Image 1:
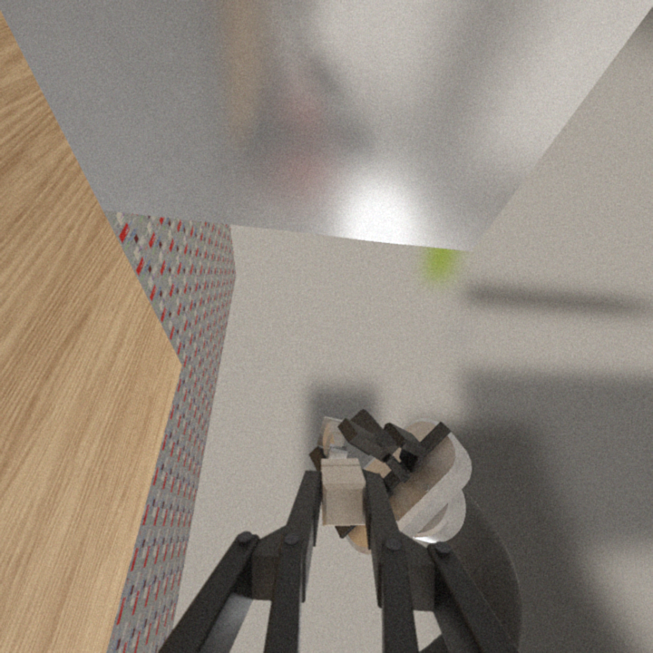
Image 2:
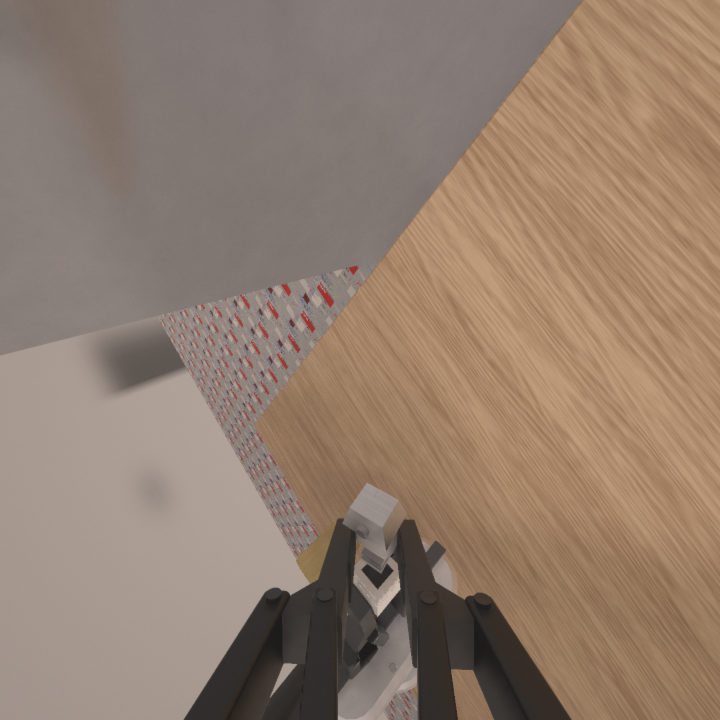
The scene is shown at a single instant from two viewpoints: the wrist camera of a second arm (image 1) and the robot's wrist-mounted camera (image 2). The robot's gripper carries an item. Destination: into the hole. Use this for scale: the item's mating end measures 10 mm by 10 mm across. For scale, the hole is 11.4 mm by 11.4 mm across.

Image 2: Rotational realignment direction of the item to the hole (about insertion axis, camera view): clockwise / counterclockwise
clockwise
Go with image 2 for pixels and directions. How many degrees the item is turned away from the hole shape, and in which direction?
14° counterclockwise
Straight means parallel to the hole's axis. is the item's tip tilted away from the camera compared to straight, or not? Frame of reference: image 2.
no
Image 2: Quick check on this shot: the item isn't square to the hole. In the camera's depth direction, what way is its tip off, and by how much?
Toward the camera, 3°
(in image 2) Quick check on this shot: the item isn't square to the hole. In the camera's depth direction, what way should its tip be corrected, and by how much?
Away from the camera, 3°
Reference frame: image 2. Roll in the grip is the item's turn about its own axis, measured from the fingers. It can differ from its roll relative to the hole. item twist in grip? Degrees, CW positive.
+32°
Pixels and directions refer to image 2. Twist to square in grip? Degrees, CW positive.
-32°
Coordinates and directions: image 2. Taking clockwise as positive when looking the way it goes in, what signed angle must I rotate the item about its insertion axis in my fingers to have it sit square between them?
-32°
